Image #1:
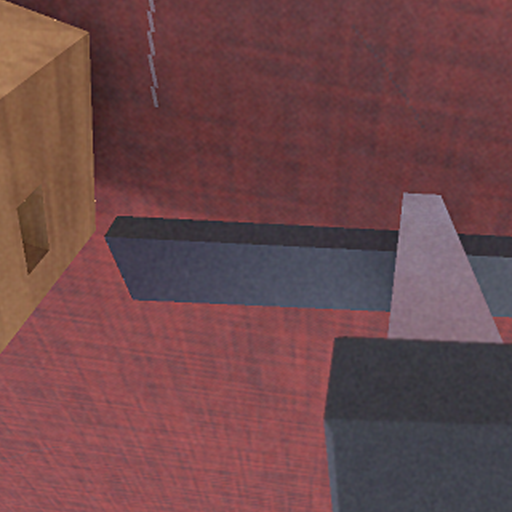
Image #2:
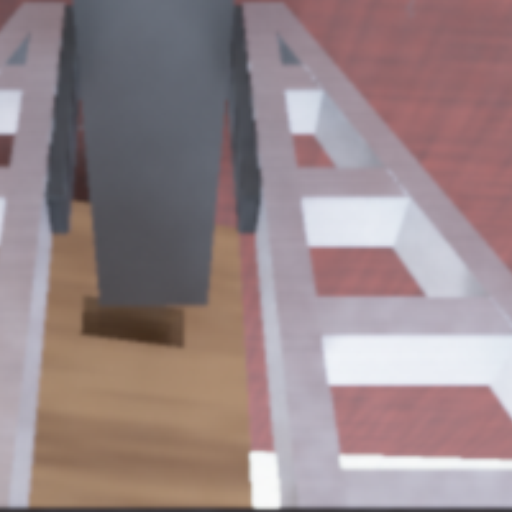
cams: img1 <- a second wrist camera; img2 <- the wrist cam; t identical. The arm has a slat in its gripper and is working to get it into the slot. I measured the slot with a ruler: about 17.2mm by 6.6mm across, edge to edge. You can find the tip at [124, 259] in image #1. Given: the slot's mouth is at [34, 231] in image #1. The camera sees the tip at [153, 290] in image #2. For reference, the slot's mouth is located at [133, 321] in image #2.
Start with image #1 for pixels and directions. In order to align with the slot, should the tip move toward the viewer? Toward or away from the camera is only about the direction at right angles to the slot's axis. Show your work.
Image #1: tip at [124, 259], slot at [34, 231]
Image #2: tip at [153, 290], slot at [133, 321]
Let g be the gap along the axis, d the offset away from image #1's camera, and s the offset downward in image #1
s ≈ 0.2 mm
In image #1 it looks 13.7 mm out along the axis: 0.92 g + 0.38 d = 13.7
In image #2 it looks 5.3 mm out along the axis: 0.45 g + 0.85 d - 0.28 s = 5.3
Solving: g = 15.7 mm, d = -2.0 mm
Answer: no

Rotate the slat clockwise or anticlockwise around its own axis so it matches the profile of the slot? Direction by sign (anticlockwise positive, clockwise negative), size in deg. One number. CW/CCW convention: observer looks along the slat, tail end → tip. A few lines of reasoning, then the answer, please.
Across its tip, its midline runs from [118, 270] to [130, 248]
Matched to the slot, that would run from [118, 270] to [130, 248]
So it's rolled about 0°
Answer: 0

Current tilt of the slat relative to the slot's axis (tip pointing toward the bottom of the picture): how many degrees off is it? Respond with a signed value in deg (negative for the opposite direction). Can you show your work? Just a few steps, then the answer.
Tip at [124, 259]
50 mm back along its center line: [408, 273]
If it were straight, that would be at [390, 339]
The difference has a component of 64.9 px toward the top of the picture
At about 5.38 px/mm, that's 64.9 / 5.38 = 12.1 mm
Its tail end leans asin(12.1 / 50) = 14° that way, so its tip points toward the bottom of the picture
Answer: 14

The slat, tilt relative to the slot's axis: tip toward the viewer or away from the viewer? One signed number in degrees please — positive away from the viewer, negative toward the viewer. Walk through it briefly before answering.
If it were straight, the slat would be seen about 75° from end-on
It's seen about 64° from end-on
Its tail end leans 75 - 64 = 11° toward the viewer, so its tip points away from the viewer
Answer: 11
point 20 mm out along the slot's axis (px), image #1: [152, 266]
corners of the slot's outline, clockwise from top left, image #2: [83, 294], [183, 309], [184, 348], [81, 335]
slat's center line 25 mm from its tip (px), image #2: [153, 194]
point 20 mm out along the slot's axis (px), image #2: [172, 270]
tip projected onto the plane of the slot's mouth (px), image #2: [124, 329]
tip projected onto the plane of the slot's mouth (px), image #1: [28, 230]
